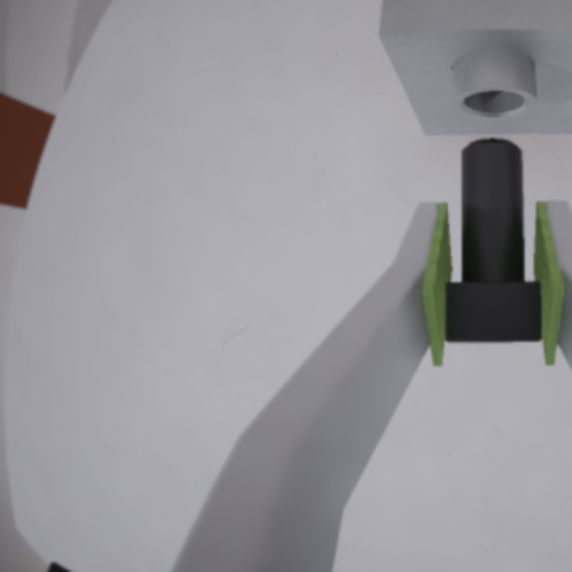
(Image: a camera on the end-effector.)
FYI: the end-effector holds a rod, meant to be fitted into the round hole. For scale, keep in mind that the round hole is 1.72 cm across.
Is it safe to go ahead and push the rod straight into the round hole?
Not yet. Move the rod 1.1 mm to the right. Then push it straight in.
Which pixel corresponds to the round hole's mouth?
(494, 104)
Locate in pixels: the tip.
(491, 145)
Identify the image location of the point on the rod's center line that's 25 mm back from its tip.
(492, 236)
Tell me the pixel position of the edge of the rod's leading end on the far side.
(491, 152)
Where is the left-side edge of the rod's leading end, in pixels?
(468, 145)
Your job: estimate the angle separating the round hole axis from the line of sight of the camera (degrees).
67
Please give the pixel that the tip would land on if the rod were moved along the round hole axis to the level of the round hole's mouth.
(490, 104)
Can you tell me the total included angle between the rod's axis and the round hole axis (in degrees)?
0
